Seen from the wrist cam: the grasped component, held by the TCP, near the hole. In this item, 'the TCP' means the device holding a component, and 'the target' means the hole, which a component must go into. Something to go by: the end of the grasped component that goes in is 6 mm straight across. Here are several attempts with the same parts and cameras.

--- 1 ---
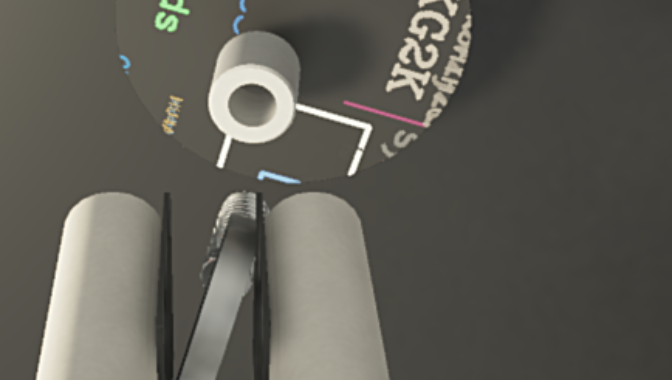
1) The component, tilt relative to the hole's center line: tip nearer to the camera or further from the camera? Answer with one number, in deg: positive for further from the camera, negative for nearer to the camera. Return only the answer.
2
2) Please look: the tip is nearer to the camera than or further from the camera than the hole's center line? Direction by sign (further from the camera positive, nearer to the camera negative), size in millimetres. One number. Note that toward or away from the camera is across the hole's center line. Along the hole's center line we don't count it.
-1

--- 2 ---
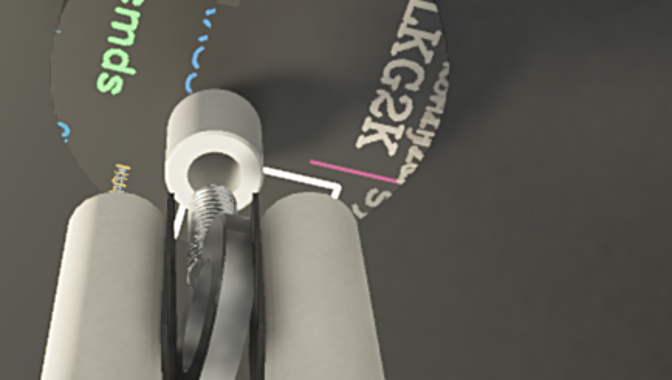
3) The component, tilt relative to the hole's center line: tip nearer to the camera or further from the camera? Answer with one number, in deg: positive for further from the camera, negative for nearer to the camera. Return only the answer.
0
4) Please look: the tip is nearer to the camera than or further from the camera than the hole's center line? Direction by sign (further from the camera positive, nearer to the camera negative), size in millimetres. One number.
0

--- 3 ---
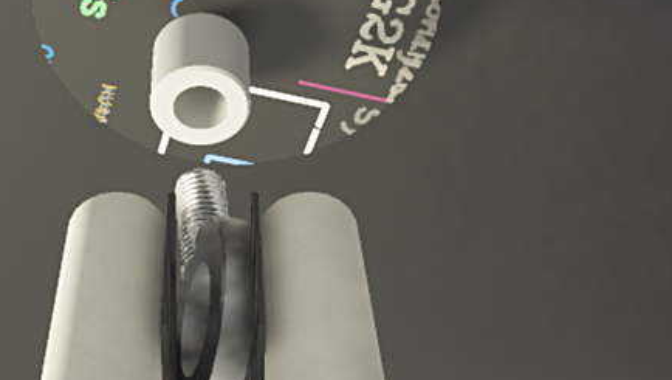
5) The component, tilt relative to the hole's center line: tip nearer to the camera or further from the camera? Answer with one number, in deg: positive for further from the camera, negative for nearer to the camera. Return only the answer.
2
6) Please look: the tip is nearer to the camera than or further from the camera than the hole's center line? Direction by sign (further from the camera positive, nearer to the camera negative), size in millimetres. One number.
4
